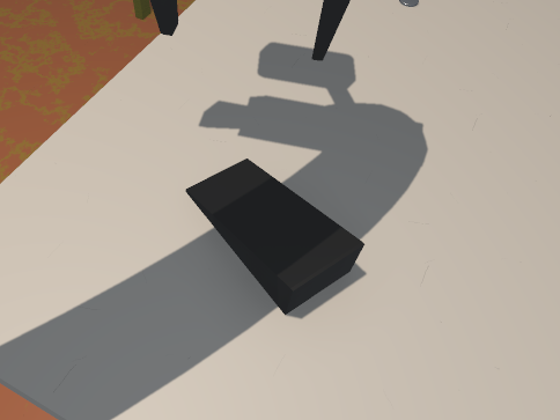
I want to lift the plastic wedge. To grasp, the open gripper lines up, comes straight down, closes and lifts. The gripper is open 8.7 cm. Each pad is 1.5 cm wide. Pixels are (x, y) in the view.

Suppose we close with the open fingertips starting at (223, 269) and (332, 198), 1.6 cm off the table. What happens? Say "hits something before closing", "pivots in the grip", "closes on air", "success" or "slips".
success
